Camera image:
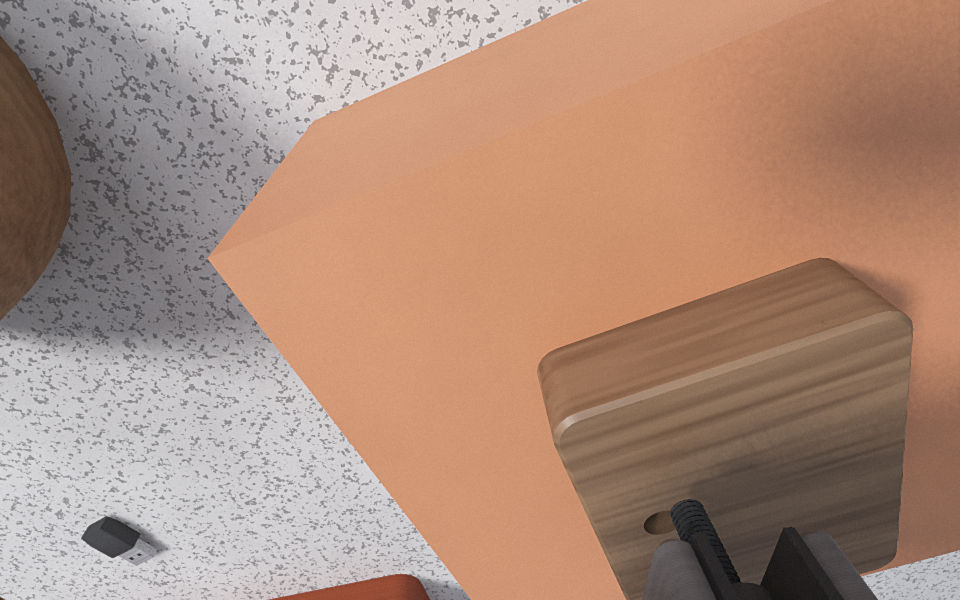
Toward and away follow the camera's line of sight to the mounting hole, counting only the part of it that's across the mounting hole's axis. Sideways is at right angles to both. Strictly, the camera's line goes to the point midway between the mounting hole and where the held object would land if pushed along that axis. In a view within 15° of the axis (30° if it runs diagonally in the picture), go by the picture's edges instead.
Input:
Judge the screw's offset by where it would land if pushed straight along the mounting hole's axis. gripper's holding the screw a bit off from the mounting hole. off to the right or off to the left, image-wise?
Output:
to the right
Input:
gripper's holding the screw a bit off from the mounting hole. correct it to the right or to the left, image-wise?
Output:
to the left
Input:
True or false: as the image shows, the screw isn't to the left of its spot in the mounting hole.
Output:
True
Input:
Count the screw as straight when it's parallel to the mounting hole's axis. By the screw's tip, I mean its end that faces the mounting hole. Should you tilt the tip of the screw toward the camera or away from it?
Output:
toward
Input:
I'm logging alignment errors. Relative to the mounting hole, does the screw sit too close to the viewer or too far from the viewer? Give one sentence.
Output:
It sits too close to the viewer.
